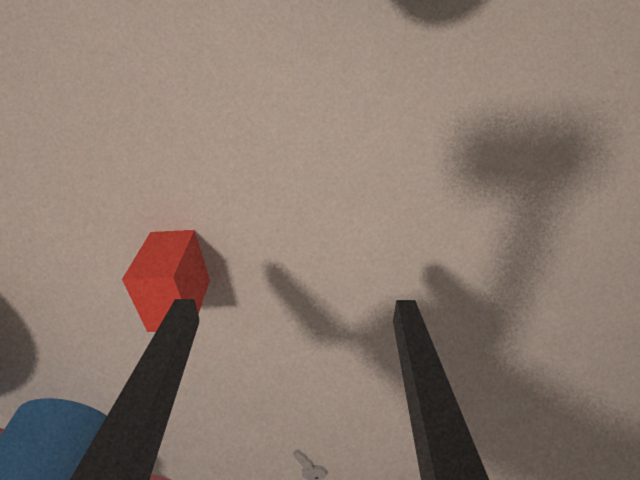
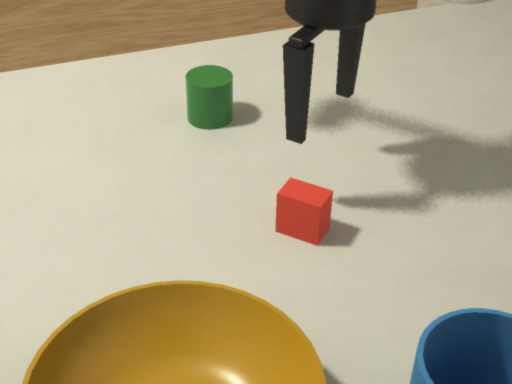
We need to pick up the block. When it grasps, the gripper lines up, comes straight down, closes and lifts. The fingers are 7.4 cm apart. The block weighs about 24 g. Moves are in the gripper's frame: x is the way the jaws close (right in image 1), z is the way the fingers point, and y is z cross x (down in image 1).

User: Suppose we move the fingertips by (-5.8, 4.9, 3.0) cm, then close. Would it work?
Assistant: No

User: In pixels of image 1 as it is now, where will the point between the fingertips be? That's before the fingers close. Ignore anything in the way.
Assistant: (187, 333)

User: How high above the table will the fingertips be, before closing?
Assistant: 2.8 cm

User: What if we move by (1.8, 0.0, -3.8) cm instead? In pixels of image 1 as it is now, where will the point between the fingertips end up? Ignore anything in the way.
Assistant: (348, 404)

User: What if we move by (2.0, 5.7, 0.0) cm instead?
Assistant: (342, 397)
